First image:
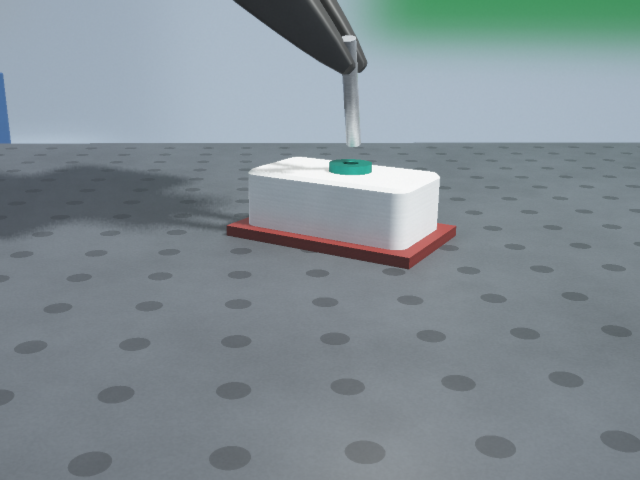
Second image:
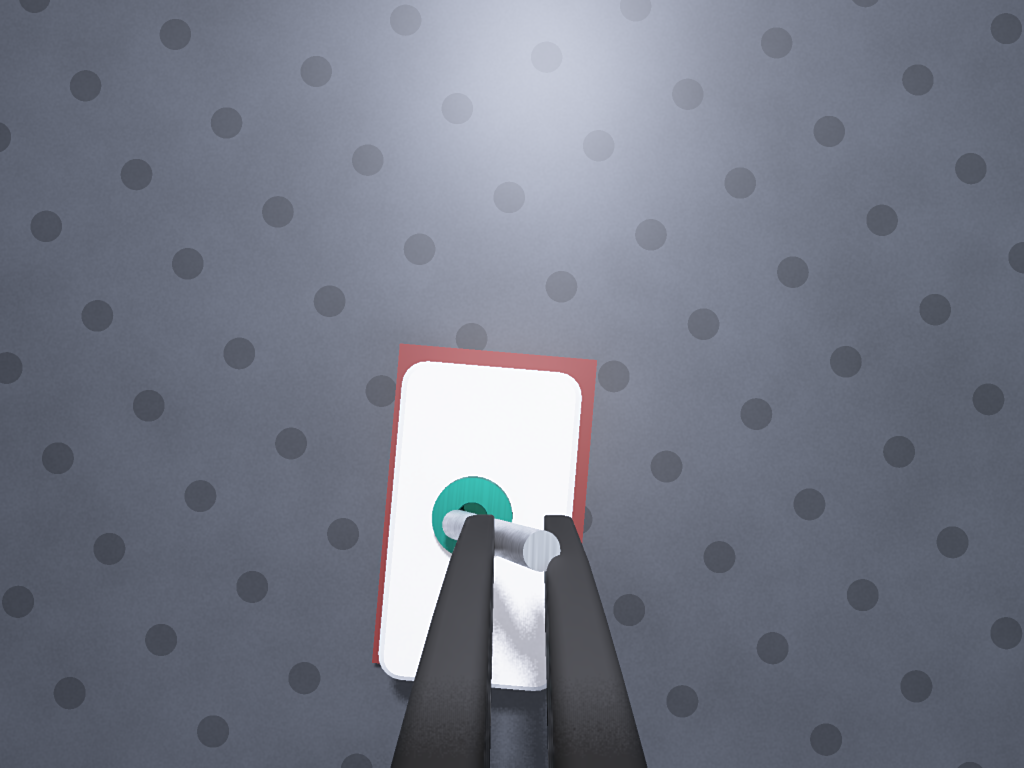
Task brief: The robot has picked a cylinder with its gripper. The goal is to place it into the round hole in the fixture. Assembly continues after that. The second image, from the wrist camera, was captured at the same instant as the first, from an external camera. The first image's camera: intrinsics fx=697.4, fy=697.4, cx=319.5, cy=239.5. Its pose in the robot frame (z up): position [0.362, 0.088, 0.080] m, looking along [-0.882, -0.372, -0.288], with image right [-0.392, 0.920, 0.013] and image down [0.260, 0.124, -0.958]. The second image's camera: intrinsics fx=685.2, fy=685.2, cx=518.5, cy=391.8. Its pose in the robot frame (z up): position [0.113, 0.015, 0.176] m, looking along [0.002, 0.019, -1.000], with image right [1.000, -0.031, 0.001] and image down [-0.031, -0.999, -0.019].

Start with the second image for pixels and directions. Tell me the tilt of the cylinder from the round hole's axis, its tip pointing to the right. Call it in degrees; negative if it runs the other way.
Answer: -21.4
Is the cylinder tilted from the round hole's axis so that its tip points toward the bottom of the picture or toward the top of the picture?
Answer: Down
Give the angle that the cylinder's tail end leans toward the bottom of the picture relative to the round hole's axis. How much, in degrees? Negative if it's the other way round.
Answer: -4.2
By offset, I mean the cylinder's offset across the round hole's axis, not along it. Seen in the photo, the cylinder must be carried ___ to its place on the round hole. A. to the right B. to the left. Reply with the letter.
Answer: A
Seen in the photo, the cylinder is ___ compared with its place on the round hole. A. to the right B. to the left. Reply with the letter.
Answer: B
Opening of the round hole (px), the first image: (350, 162)
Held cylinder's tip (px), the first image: (353, 143)
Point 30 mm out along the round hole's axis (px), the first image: (352, 86)
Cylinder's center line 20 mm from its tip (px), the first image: (351, 98)
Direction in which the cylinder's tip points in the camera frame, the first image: [0.08, 0.79, 0.61]
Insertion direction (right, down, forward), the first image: [-0.01, 0.96, 0.29]
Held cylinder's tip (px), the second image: (456, 524)
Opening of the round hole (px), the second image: (471, 518)
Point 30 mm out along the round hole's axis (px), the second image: (460, 547)
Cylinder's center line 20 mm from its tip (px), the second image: (488, 534)
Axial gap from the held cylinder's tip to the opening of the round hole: 7 mm
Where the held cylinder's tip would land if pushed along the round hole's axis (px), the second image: (459, 518)
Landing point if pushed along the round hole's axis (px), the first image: (353, 161)
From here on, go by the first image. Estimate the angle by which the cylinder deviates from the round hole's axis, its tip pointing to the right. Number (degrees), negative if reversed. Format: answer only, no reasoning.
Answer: 4.0
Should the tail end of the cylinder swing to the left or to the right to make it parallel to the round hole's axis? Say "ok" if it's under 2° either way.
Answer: Right
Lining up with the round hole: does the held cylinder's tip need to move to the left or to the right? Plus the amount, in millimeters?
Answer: 1 mm left
